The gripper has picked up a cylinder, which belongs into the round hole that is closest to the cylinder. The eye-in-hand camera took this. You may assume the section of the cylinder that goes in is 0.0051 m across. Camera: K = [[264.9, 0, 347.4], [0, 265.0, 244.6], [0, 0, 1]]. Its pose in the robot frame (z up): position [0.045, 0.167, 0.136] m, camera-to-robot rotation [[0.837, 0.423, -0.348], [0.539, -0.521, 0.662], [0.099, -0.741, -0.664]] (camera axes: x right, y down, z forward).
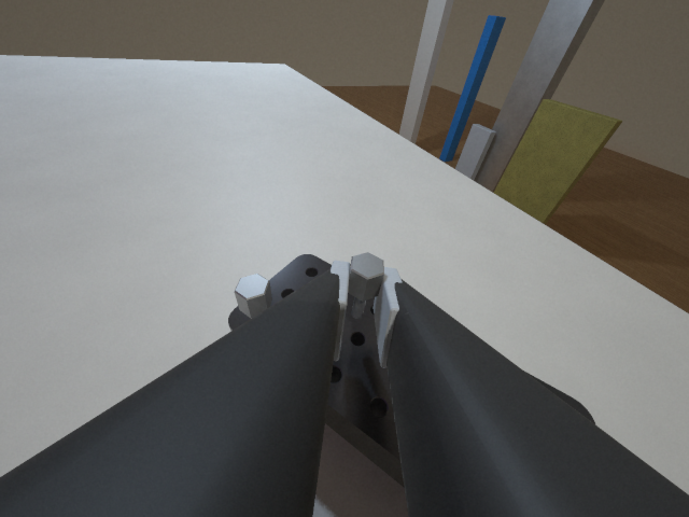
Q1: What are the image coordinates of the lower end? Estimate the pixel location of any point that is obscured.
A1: (357, 314)

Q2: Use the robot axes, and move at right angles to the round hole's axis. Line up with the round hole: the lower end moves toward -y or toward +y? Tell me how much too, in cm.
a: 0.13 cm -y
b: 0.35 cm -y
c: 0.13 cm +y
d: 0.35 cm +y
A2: b

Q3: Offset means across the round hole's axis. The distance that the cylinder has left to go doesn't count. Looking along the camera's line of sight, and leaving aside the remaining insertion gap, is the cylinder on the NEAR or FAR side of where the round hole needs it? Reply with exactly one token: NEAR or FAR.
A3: FAR

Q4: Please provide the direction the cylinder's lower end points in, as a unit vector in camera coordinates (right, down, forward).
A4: [-0.10, 0.74, 0.66]

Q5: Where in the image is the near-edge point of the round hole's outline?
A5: (356, 345)

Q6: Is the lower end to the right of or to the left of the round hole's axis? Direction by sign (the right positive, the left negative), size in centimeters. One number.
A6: -0.28

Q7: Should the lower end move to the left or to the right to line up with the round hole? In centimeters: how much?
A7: 0.28 cm right

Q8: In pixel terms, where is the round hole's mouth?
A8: (357, 338)

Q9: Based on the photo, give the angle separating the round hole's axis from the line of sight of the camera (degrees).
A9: 29.6

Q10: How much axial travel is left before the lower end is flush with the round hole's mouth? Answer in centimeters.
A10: 1.16 cm

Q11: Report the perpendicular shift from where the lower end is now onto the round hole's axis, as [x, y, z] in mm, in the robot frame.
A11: [4.2, -3.5, 0.0]

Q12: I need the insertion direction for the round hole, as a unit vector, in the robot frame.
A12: [0.00, 0.00, -1.00]

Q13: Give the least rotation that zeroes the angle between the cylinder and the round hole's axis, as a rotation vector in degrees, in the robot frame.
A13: [0, 0, 0]

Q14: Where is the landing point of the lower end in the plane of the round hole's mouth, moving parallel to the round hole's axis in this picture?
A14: (354, 328)

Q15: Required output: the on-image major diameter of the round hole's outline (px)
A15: 14

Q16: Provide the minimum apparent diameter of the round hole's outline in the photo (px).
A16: 13

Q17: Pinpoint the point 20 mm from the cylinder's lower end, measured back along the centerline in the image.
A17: (363, 285)
